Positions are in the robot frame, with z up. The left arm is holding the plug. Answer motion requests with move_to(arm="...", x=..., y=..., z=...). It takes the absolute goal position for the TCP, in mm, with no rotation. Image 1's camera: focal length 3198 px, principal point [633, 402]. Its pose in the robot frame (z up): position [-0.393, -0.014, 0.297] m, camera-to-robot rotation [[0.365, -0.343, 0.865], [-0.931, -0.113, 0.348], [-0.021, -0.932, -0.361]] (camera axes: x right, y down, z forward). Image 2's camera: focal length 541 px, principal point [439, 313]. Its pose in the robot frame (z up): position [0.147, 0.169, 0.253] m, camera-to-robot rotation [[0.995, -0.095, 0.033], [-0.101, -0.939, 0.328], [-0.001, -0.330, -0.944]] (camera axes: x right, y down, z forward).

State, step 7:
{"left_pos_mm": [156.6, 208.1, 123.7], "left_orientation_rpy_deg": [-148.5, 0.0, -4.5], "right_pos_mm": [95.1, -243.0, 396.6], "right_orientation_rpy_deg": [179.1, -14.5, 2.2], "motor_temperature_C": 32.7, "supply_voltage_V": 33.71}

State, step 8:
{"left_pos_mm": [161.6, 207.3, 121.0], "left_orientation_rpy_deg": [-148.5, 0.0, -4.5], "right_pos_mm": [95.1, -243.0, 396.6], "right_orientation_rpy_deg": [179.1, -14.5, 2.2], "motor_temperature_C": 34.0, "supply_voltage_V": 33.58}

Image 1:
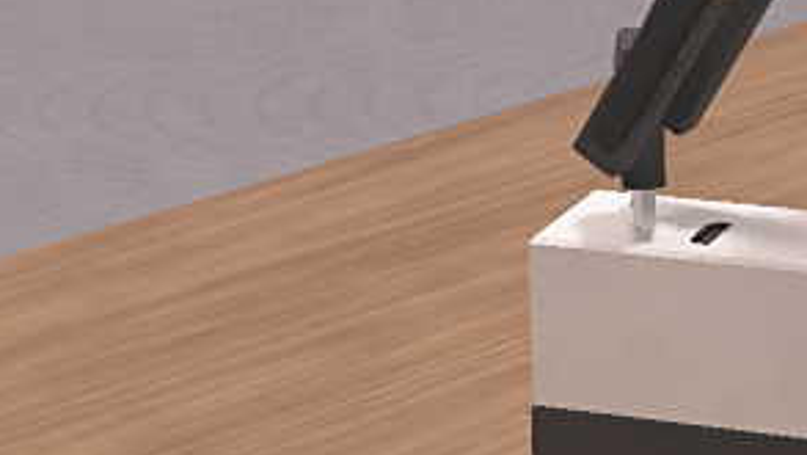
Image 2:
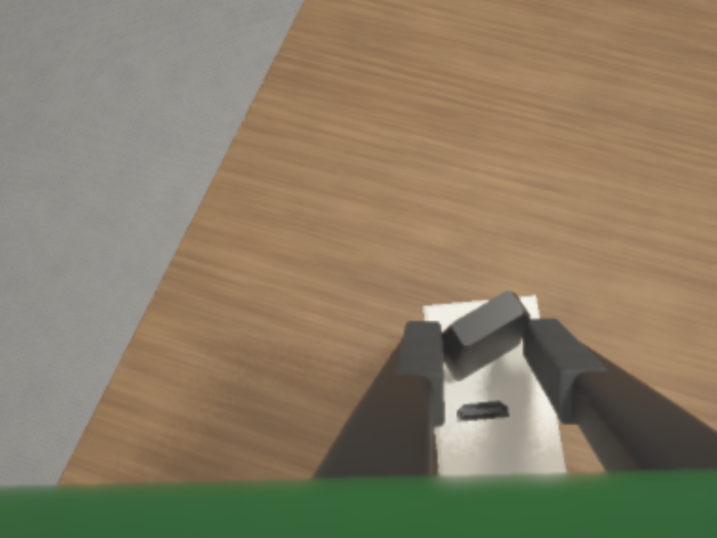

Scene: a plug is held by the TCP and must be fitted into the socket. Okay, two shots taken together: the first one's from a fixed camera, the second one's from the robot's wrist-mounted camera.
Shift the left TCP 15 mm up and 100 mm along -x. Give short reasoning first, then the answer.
Now at [161.6, 207.3, 121.0]
Move by [-100.0, 0.0, 15.0]
x: 161.6 - 100.0 = 61.6
y: 207.3 + 0.0 = 207.3
z: 121.0 + 15.0 = 136.0
Final answer: move_to(arm="left", x=61.6, y=207.3, z=136.0)

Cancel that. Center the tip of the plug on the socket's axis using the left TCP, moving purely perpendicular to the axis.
move_to(arm="left", x=160.7, y=193.0, z=121.0)
